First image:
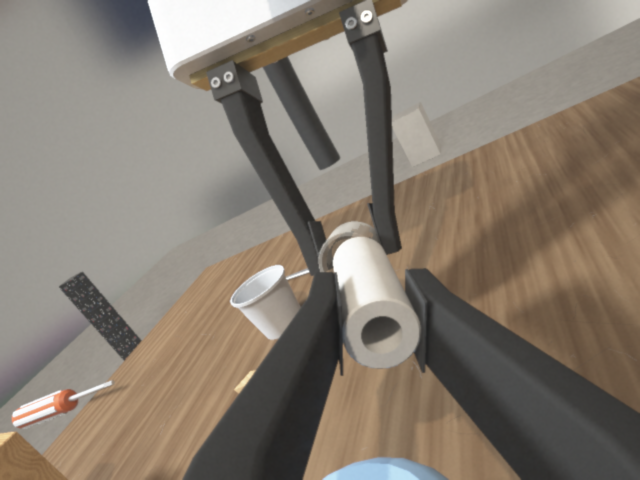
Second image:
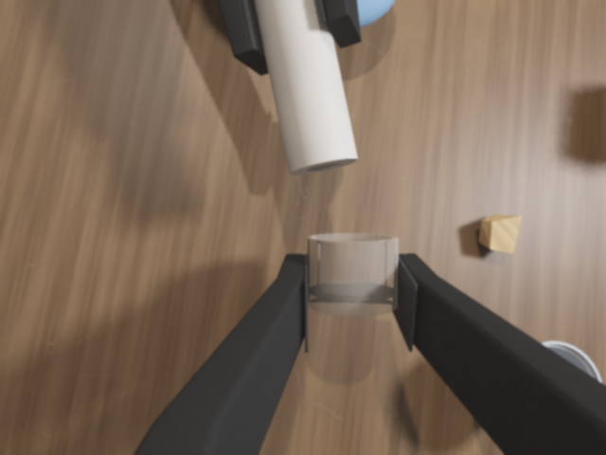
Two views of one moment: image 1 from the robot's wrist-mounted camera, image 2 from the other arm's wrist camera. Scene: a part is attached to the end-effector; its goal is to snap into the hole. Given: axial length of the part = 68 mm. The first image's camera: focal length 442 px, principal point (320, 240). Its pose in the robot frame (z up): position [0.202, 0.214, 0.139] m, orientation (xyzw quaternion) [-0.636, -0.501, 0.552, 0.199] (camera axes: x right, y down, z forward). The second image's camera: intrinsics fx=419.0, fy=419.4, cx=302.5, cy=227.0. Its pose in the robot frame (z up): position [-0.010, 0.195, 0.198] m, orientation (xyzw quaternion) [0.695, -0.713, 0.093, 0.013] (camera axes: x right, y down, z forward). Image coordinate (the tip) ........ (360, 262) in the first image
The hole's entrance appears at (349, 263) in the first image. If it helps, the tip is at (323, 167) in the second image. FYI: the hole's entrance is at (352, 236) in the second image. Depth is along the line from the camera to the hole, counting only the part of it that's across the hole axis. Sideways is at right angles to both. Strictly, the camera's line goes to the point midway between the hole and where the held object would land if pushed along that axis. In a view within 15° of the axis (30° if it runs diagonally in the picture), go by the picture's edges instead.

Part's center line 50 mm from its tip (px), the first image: (374, 309)
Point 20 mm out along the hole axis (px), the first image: (343, 276)
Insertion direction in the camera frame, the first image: [0.20, -0.26, 0.94]
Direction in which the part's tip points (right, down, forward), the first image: [-0.01, -0.27, 0.96]
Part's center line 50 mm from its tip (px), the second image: (294, 24)
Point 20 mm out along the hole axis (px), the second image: (352, 181)
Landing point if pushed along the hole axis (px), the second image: (323, 238)
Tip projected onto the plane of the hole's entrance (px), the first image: (365, 247)

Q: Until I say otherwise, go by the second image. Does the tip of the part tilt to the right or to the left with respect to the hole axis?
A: Right

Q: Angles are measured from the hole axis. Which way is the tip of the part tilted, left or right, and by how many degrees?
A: Right, 11.7 degrees

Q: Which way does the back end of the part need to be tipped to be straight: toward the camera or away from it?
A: The back end needs to be tipped toward the camera.

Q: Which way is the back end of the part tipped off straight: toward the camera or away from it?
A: The back end is tipped away from the camera.

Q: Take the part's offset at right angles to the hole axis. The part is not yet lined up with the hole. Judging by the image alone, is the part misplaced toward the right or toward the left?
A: Toward the left

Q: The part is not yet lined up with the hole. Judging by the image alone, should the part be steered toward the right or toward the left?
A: Toward the right

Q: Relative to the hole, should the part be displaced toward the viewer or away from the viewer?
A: Away from the viewer

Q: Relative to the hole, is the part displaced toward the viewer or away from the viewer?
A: Toward the viewer

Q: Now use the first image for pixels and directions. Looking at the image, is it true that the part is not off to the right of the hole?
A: No

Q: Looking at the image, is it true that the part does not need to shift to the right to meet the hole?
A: Yes

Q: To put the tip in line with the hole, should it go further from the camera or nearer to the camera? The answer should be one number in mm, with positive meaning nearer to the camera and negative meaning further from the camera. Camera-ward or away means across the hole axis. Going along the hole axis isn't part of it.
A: -11.1

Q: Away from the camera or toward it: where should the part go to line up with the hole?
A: Away from it
